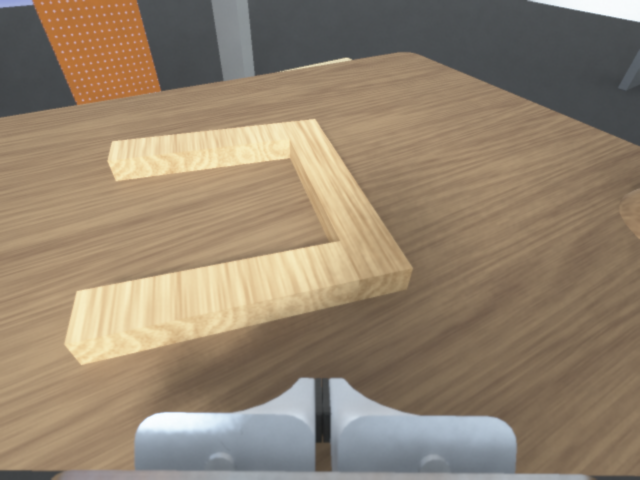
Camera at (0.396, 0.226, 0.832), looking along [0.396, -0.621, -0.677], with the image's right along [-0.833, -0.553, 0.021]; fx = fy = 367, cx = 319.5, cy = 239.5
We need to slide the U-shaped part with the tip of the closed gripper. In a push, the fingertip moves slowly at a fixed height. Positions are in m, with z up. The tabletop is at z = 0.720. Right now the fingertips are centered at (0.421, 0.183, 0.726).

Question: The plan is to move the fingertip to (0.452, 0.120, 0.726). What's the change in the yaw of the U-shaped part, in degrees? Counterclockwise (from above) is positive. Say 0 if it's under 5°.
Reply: 11

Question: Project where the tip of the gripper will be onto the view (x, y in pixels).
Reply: (341, 232)

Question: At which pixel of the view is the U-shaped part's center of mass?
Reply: (262, 198)

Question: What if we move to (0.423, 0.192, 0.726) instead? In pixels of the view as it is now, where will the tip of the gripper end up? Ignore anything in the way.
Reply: (297, 413)

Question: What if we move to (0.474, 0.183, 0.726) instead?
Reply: (195, 307)

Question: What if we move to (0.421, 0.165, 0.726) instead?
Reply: (352, 344)
